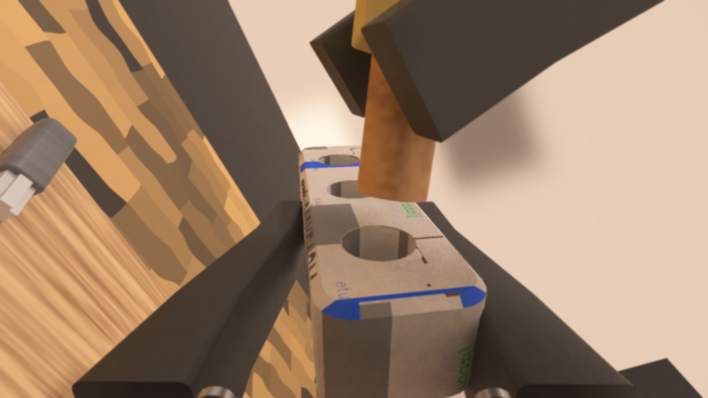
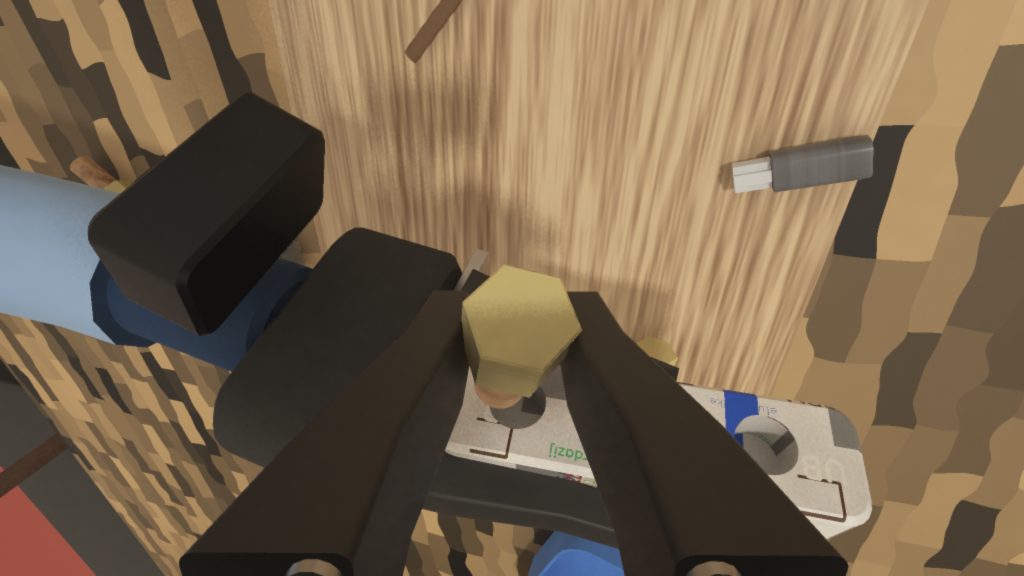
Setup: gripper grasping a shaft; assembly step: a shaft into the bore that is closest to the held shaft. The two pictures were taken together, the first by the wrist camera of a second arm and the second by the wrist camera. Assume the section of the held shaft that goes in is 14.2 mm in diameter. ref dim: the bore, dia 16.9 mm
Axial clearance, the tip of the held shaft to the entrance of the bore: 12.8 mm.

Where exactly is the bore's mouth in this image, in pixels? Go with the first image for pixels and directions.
[378, 241]
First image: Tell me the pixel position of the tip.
[391, 194]
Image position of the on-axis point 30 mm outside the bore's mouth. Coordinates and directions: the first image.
[383, 103]
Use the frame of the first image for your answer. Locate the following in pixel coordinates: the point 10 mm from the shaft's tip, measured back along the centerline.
[398, 144]
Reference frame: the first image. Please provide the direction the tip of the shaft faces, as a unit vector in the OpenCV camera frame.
[-0.11, 0.98, 0.18]
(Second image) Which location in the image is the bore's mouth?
[517, 401]
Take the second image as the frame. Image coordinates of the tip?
[499, 382]
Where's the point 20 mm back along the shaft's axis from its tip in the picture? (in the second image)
[508, 358]
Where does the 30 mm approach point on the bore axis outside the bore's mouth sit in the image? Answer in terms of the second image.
[514, 350]
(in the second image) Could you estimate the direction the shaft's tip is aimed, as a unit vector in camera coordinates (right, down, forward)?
[-0.13, 0.44, 0.89]
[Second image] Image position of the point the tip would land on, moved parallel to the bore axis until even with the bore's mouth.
[502, 402]
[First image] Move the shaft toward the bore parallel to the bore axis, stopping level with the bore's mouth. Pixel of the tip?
[388, 250]
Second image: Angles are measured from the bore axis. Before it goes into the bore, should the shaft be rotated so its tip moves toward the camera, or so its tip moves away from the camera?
It should be rotated so its tip moves toward the camera.
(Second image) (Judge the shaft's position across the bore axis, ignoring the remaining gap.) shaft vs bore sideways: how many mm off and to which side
4.6 mm, left
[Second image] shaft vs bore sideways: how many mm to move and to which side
4.6 mm, right
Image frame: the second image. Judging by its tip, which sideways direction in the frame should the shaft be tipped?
Right
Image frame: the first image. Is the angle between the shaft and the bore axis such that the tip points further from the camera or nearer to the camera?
nearer
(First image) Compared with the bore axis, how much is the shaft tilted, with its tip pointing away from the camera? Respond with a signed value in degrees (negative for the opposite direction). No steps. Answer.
-12
